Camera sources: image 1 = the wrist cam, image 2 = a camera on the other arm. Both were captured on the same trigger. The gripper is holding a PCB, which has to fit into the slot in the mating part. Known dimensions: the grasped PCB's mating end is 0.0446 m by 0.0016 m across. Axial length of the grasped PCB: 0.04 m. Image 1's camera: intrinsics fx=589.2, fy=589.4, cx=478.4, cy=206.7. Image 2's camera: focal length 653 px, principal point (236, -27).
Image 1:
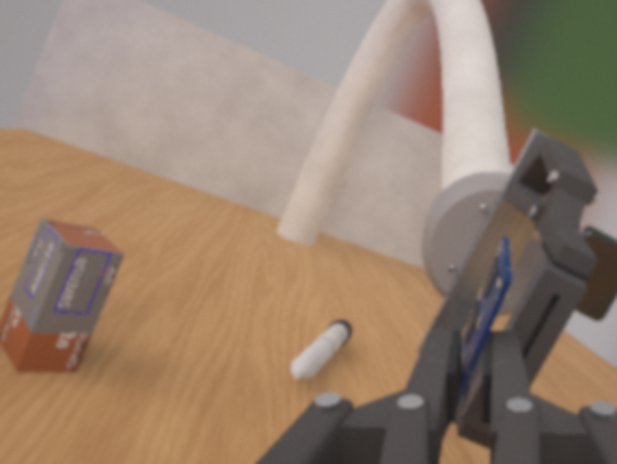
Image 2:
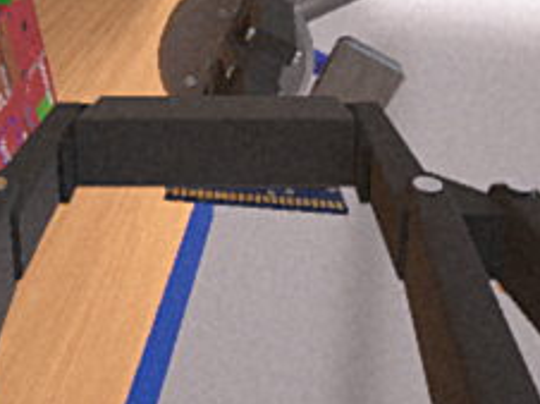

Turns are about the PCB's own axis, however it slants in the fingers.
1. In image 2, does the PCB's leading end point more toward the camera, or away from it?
Toward

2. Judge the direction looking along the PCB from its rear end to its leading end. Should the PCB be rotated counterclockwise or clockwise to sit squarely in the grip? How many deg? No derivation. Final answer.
21° counterclockwise
